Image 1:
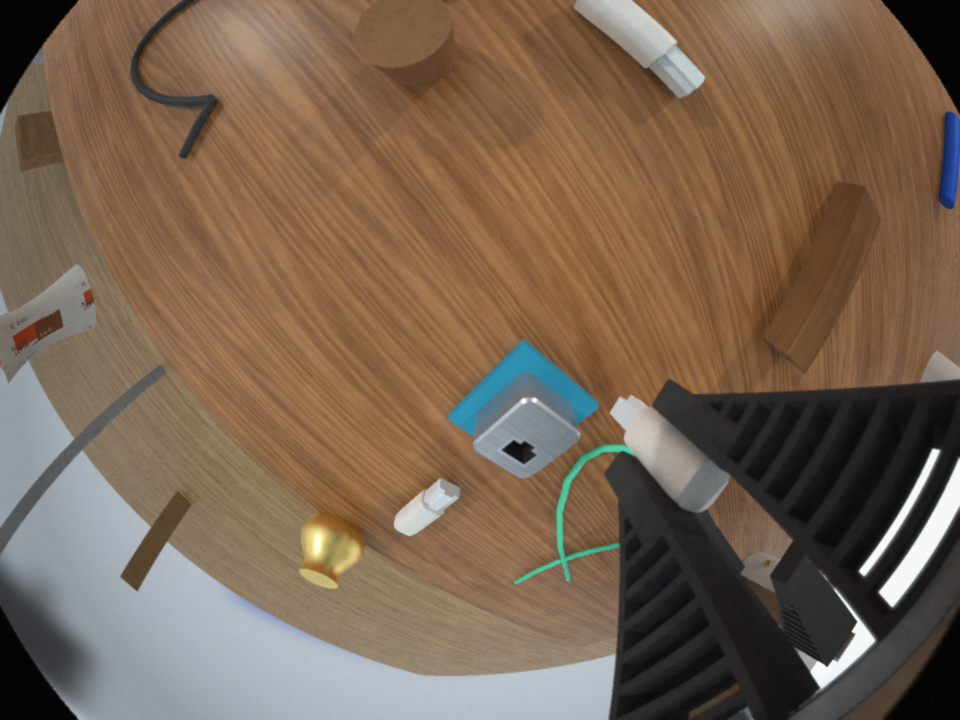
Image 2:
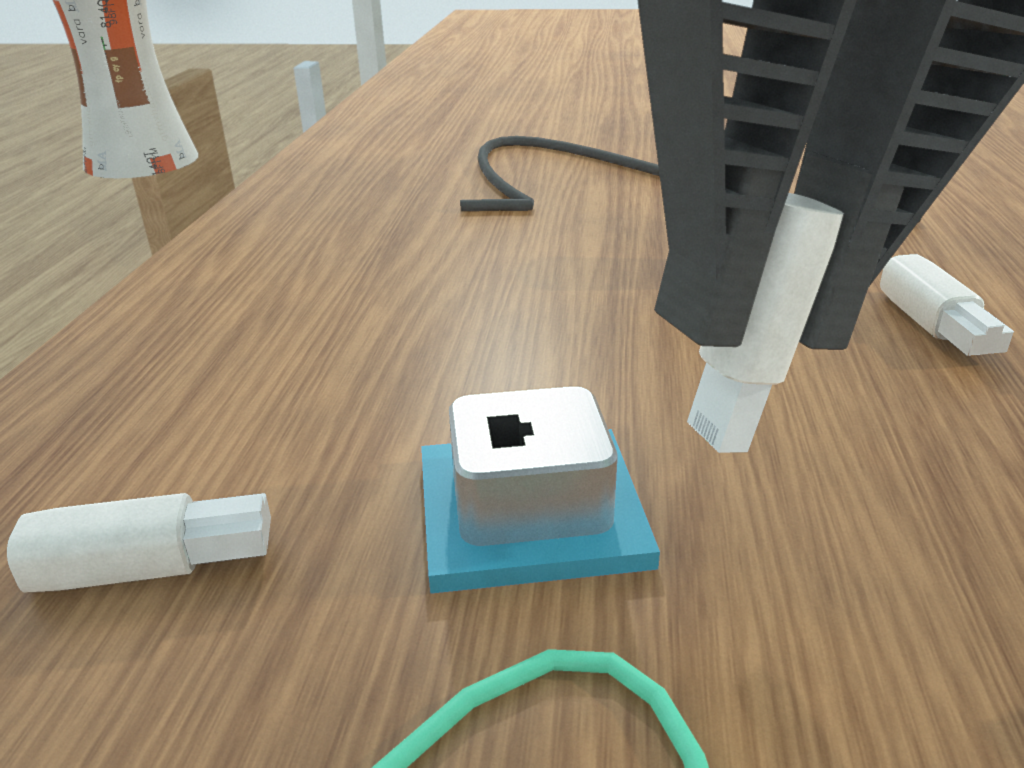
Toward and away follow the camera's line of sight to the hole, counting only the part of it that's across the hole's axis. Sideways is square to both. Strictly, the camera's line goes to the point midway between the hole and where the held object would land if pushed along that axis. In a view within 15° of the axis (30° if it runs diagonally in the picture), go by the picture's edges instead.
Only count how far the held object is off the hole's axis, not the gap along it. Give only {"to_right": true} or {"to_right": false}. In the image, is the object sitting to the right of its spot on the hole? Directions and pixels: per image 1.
{"to_right": true}

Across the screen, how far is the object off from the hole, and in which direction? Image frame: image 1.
41 mm to the right

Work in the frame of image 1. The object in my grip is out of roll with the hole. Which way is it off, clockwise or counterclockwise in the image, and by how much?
Counterclockwise, by 12.1°.

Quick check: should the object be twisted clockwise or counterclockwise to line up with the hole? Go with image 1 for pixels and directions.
clockwise

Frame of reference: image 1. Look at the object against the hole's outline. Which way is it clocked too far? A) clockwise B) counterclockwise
B

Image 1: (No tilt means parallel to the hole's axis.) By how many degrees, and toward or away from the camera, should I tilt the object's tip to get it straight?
11.3 degrees, toward the camera.

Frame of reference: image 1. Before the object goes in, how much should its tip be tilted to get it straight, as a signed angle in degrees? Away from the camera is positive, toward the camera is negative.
-11.3°

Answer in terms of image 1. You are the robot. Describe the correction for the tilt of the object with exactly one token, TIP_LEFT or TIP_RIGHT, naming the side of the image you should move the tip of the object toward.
TIP_RIGHT

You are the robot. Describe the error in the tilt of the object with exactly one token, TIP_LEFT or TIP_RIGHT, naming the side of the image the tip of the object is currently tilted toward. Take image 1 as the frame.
TIP_LEFT

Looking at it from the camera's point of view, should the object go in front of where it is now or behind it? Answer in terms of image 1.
behind

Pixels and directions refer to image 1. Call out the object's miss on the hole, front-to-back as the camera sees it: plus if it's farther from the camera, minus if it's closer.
-8 mm

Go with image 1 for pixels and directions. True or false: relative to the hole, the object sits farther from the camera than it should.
False
